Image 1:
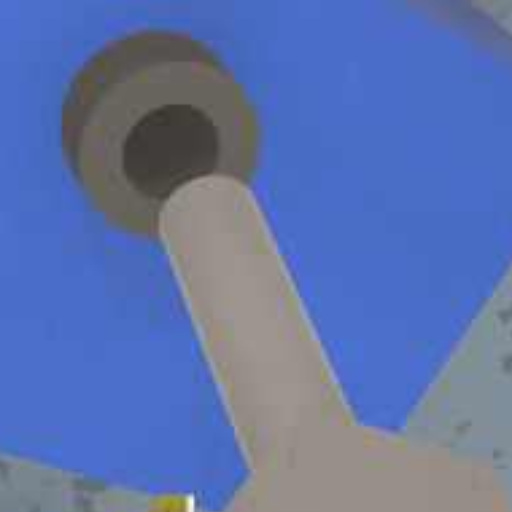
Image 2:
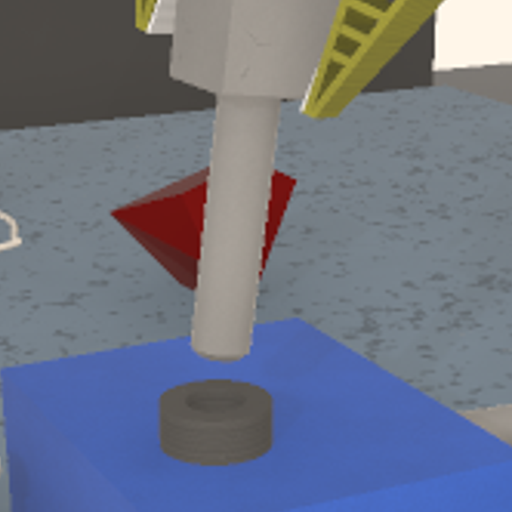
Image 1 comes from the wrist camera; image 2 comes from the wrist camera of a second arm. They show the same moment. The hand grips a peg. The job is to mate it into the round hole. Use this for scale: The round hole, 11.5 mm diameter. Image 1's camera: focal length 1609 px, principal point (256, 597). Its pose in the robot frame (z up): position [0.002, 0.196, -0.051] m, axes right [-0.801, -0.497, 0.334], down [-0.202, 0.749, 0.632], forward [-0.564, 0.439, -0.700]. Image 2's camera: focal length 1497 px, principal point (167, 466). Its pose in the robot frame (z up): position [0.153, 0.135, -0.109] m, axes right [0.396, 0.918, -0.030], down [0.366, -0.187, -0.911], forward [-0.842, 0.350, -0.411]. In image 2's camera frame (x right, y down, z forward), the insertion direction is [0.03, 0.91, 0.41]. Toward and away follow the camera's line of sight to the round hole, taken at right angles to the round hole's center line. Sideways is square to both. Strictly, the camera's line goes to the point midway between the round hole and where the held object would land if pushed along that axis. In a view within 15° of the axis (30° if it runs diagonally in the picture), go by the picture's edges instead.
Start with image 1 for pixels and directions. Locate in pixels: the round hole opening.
(171, 153)
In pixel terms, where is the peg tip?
(204, 211)
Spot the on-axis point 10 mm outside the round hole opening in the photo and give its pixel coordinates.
(199, 193)
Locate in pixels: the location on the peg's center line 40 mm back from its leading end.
(305, 454)
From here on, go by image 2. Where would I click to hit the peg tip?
(219, 355)
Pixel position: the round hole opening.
(215, 400)
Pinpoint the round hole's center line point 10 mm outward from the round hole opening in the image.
(214, 349)
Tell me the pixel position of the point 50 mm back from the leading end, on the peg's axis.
(251, 80)
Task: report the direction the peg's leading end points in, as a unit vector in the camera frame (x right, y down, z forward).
[-0.10, 0.93, 0.36]
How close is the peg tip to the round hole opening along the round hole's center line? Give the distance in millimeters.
7.4 mm
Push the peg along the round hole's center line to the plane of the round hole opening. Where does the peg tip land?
(219, 392)
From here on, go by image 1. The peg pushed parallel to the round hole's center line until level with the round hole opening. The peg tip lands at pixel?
(184, 180)
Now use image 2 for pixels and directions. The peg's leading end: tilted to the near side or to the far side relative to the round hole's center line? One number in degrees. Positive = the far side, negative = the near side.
-3
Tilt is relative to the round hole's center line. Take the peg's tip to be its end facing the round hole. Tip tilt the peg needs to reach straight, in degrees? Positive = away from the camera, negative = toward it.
+3°
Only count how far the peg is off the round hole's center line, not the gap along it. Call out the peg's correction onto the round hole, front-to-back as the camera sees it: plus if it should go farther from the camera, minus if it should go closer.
-3.8 mm
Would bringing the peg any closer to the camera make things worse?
No
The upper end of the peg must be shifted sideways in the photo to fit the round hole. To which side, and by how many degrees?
Left, 7°
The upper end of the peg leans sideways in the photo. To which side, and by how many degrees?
Right, 7°
